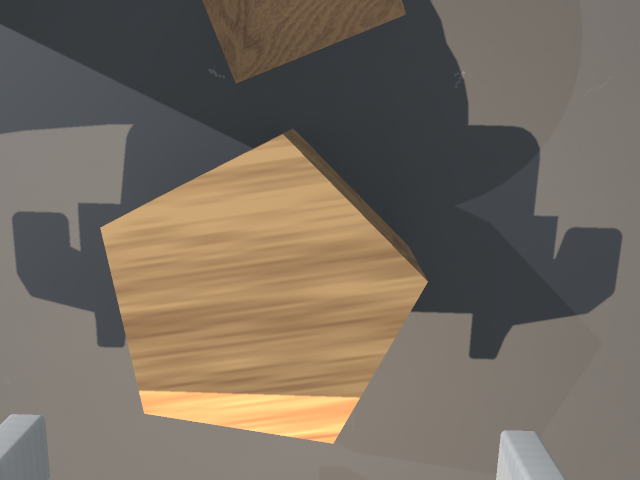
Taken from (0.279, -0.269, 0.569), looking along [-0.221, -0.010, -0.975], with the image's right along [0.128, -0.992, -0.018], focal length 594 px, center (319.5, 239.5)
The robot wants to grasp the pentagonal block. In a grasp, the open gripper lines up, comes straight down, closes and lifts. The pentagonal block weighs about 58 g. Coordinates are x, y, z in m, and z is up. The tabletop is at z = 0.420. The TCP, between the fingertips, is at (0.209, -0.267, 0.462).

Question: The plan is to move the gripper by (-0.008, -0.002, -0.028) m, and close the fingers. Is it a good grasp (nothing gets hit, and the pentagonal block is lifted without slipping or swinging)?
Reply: No.
